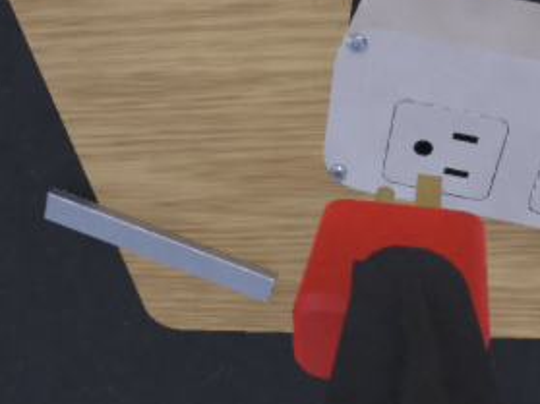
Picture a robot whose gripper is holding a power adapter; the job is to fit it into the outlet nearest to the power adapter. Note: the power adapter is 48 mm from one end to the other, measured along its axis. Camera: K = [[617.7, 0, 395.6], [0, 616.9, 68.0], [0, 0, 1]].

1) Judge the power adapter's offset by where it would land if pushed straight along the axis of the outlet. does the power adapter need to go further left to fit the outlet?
no

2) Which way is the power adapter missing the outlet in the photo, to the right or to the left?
It's missing it to the left.

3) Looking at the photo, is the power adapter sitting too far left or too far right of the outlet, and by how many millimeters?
Too far left, 8 mm

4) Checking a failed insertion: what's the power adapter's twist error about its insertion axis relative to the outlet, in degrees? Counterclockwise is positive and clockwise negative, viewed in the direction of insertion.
6.4°

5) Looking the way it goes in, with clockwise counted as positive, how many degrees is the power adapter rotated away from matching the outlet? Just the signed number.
-6.4

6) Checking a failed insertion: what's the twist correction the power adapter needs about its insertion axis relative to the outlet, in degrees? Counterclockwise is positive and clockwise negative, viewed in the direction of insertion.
-6.4°

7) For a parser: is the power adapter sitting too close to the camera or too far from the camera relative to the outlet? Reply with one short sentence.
It is too close to the camera.

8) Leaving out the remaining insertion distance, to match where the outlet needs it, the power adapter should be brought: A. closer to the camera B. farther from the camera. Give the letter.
B
